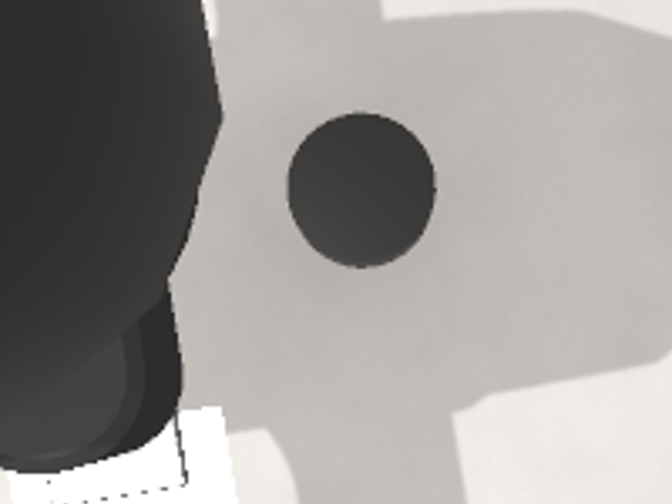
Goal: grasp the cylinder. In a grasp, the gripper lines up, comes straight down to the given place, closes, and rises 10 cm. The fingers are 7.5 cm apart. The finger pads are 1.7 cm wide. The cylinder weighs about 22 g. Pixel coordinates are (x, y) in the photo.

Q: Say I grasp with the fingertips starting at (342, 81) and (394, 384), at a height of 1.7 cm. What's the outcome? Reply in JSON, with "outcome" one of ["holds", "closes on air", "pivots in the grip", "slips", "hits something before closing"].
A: {"outcome": "holds"}
